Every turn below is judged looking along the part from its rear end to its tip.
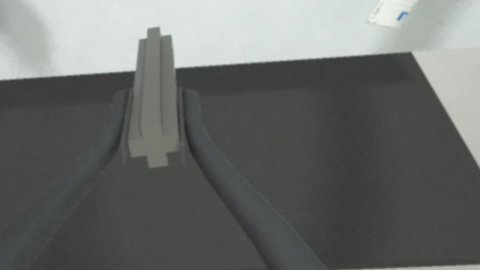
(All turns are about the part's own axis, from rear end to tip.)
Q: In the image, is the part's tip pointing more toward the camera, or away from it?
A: Away
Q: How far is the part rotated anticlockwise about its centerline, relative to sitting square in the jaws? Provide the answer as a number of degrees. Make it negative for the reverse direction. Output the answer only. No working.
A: 7.7
